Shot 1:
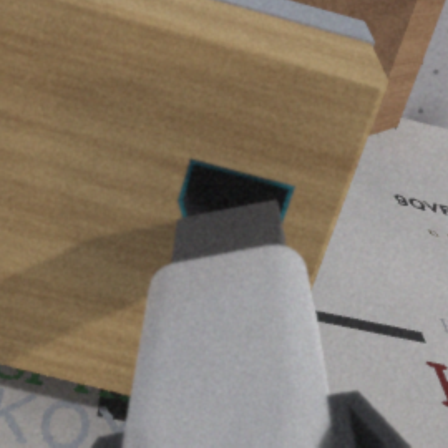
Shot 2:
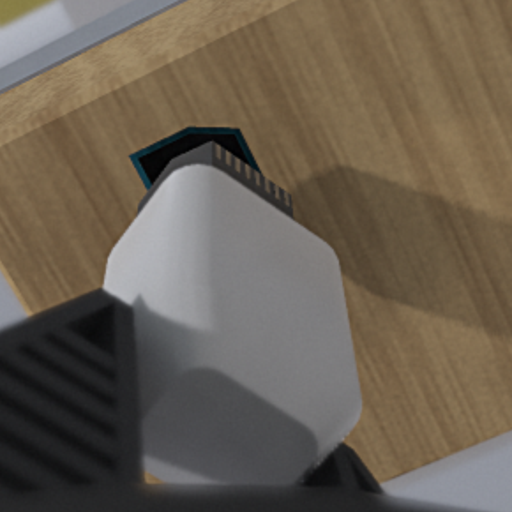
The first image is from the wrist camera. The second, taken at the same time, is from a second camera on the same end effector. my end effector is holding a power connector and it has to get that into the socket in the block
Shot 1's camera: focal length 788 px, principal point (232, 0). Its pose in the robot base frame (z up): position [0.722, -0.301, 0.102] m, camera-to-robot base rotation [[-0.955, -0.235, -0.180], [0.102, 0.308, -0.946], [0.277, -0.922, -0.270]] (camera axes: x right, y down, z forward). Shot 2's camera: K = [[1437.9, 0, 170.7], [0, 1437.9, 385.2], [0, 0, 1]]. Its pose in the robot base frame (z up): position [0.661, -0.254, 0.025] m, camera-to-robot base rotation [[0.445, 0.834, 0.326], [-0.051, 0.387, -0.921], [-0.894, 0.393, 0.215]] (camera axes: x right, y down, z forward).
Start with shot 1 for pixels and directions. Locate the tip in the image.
(234, 239)
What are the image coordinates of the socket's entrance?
(232, 206)
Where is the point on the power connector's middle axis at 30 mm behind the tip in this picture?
(235, 403)
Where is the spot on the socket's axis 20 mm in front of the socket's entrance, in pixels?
(230, 296)
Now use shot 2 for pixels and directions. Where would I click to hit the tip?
(222, 204)
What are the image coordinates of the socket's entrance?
(211, 195)
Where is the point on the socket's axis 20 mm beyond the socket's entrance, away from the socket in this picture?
(217, 276)
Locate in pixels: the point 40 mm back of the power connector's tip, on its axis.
(223, 411)
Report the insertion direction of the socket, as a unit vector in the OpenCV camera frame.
[0.00, -0.48, 0.88]
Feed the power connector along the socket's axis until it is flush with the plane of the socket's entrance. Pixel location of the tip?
(221, 183)
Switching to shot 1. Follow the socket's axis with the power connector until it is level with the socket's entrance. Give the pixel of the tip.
(234, 216)
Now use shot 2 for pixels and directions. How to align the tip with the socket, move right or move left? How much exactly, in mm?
left, 1.1 mm
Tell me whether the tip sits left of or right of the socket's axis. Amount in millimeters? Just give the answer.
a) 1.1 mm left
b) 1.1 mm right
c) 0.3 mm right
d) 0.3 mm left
b
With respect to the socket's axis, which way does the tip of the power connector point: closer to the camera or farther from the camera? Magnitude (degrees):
closer, 1 degree
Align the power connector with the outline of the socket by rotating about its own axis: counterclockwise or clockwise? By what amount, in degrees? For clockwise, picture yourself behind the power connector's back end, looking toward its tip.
clockwise, 28 degrees
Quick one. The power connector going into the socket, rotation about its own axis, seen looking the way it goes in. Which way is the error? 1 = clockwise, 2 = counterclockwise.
2
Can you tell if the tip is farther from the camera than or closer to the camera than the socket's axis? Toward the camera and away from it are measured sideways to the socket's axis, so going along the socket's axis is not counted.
closer
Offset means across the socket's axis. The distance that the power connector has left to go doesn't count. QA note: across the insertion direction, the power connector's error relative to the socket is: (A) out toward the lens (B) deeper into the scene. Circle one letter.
A
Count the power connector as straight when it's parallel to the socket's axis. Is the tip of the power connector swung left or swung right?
It's swung right.
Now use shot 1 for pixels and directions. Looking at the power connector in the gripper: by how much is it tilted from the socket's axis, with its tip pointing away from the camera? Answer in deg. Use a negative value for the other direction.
+2
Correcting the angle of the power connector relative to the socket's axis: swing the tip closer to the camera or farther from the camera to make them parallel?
closer
